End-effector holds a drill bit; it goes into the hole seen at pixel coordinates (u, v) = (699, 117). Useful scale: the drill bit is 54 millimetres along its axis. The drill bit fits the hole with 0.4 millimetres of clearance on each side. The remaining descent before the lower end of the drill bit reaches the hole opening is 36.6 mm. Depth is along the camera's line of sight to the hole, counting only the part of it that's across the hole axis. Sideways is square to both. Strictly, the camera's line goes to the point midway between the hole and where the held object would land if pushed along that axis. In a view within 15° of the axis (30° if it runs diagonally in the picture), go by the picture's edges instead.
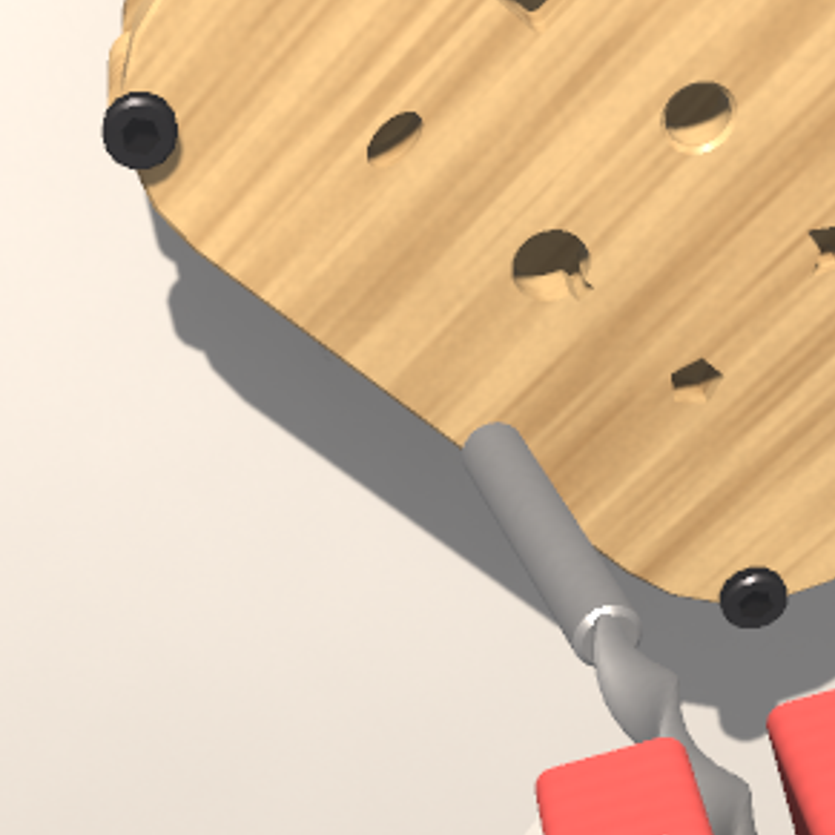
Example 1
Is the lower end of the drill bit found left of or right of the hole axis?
Left

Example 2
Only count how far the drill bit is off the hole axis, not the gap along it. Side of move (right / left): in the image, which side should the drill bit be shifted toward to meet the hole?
Right
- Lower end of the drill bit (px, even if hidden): (490, 448)
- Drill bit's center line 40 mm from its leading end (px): (711, 803)
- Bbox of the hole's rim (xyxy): [666, 86, 732, 148]
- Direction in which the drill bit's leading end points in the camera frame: [-0.14, -0.56, 0.81]
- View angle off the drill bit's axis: 32 degrees
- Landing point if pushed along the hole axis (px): (431, 204)
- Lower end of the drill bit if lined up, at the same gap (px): (813, 352)
